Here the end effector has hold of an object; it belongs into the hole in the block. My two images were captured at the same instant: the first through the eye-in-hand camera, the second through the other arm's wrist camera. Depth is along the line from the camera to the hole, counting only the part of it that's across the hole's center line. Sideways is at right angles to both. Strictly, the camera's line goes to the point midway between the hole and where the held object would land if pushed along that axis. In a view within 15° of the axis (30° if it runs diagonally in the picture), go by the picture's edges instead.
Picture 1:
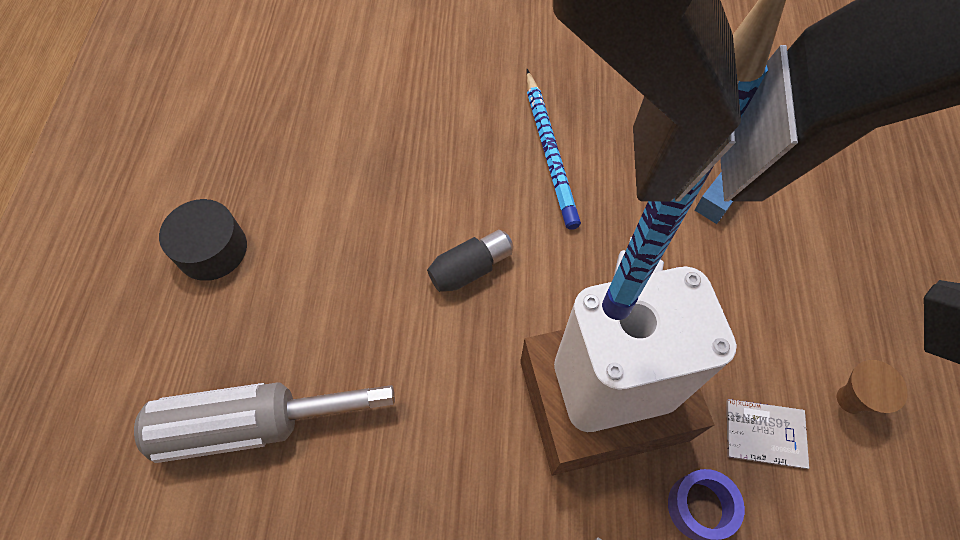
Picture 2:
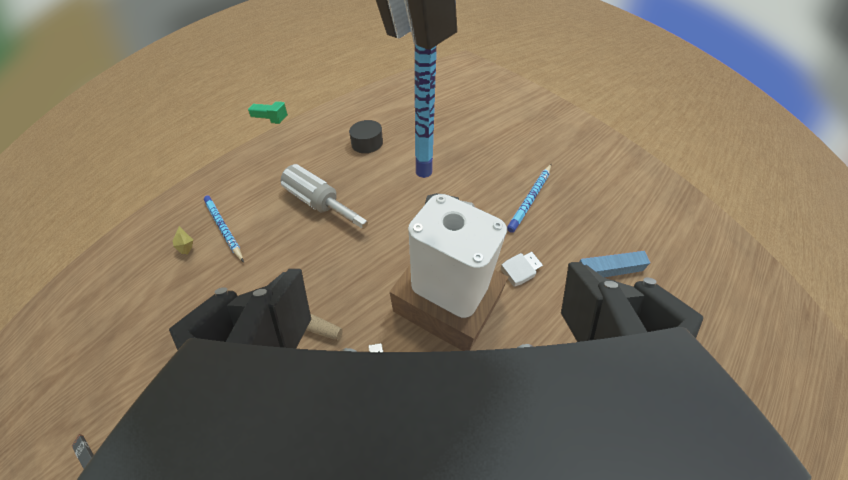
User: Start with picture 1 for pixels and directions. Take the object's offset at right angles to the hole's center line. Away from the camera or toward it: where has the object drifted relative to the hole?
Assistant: Toward it
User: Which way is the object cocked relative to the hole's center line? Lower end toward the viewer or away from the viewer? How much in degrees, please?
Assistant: 0°
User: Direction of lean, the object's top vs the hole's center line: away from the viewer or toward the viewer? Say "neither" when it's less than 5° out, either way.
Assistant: neither
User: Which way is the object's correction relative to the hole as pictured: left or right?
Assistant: Right
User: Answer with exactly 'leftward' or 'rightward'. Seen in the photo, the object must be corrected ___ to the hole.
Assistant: rightward
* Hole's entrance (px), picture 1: (638, 319)
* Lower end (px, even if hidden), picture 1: (615, 307)
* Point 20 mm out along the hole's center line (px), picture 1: (655, 292)
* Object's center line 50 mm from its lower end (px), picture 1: (669, 203)
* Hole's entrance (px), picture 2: (453, 220)
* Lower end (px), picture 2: (423, 173)
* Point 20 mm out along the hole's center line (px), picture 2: (456, 193)
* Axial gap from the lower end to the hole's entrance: 2.90 cm
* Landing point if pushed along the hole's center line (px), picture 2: (423, 215)
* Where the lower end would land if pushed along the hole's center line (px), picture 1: (597, 345)
